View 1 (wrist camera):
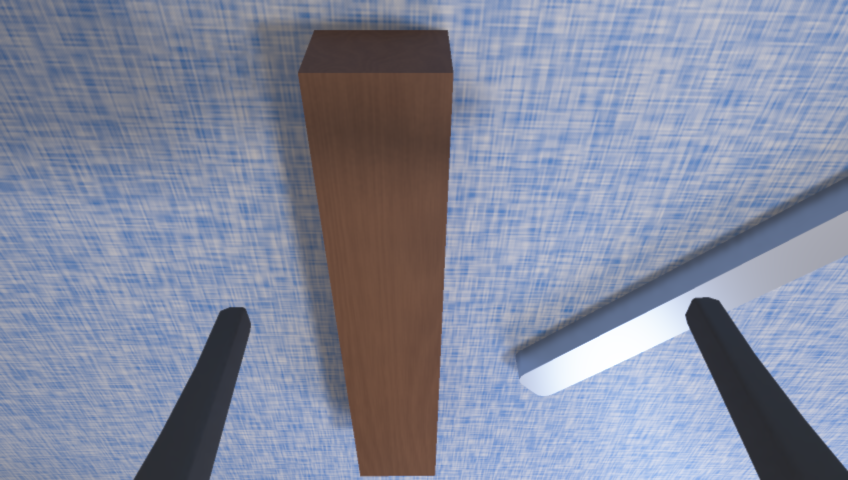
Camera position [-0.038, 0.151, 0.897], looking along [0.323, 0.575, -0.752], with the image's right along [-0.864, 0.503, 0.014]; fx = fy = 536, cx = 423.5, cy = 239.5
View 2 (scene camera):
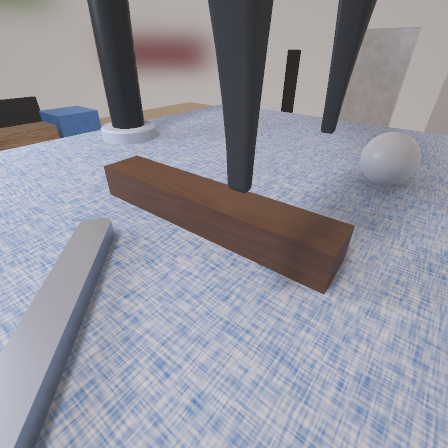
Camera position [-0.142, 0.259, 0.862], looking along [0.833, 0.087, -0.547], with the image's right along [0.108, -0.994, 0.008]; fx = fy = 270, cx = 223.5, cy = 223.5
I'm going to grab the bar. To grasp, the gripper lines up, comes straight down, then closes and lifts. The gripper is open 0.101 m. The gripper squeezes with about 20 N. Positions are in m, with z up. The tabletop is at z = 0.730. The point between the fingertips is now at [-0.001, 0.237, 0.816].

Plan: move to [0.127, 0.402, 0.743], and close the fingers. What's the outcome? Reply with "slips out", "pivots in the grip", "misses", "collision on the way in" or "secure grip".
misses

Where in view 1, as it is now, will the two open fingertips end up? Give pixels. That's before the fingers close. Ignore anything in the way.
[306, 453] and [479, 449]

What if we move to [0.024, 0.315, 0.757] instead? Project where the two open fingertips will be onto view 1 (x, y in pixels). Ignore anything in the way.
[366, 334] and [612, 329]

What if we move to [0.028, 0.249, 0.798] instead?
[214, 326] and [570, 319]
